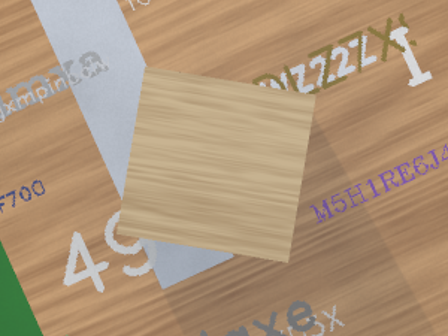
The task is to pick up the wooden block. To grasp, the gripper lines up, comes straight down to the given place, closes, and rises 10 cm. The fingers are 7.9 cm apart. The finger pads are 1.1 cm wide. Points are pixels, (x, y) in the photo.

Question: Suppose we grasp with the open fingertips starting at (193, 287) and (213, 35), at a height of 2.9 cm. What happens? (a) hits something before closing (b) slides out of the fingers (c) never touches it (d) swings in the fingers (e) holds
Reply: e
